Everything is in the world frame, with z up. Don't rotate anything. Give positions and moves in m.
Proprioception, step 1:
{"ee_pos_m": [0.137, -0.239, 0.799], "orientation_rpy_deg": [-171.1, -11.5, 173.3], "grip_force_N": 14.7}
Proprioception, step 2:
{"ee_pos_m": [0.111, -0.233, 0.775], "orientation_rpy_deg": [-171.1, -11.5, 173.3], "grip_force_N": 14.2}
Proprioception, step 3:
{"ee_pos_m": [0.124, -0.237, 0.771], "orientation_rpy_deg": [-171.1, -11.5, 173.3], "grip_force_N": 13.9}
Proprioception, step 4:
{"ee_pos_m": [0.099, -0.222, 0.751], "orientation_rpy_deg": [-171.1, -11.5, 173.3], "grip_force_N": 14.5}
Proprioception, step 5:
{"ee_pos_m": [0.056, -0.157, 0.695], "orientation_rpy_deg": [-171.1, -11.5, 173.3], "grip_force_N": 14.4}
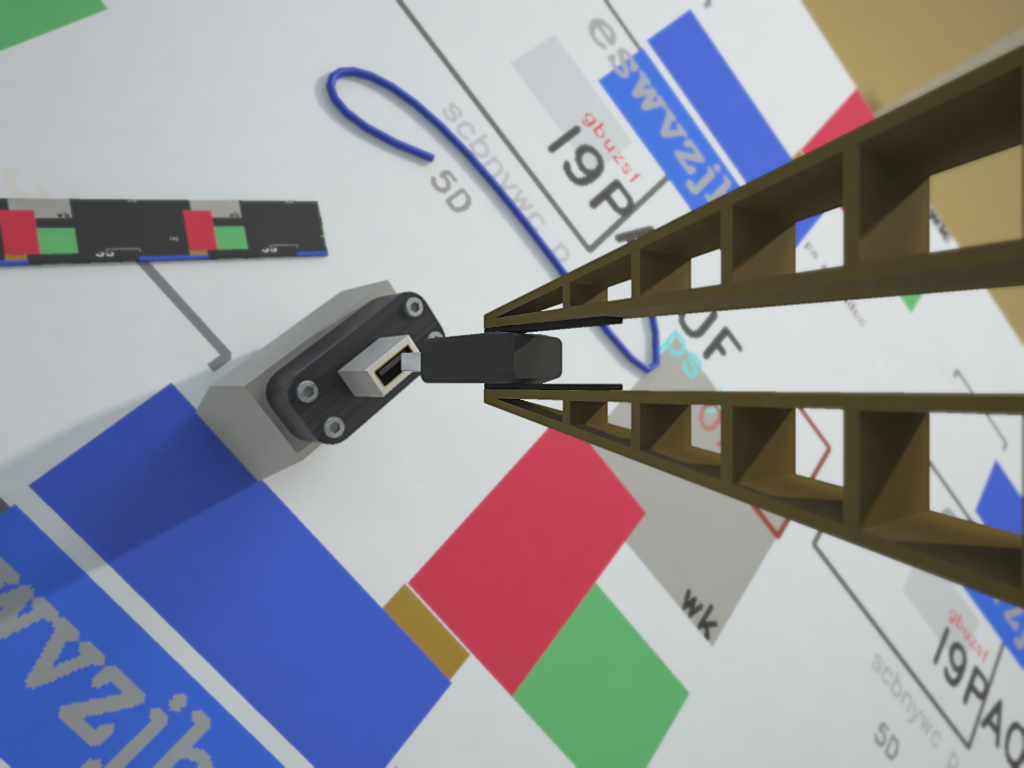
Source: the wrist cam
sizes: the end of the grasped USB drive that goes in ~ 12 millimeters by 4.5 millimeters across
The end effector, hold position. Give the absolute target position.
[0.056, -0.157, 0.695]
